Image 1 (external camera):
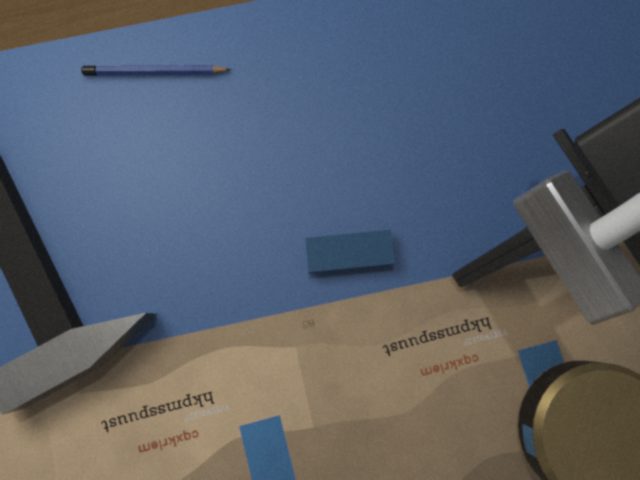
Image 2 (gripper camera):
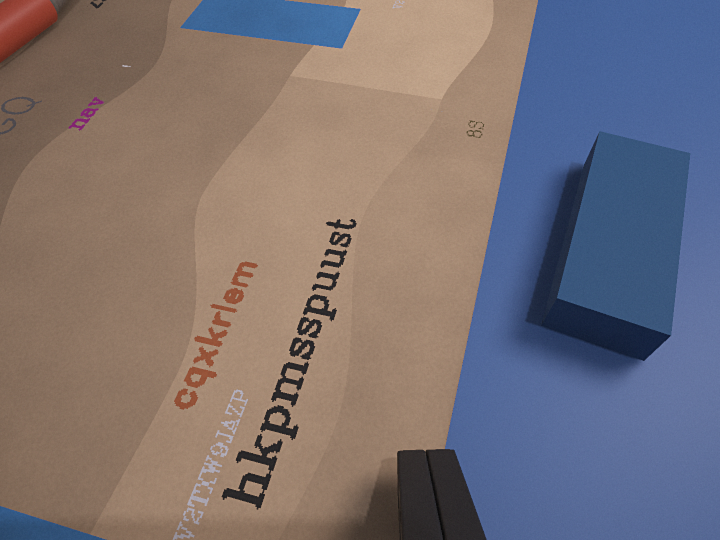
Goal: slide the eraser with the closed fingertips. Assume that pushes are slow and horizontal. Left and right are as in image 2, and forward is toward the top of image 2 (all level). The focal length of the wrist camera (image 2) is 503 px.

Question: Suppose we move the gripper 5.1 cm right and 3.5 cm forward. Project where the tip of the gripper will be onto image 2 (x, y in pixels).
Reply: (639, 297)

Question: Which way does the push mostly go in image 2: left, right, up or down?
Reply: right

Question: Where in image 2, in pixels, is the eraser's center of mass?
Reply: (619, 234)

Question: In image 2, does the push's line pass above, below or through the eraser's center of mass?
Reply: Below it

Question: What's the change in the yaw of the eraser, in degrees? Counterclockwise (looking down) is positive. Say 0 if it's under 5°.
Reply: 18
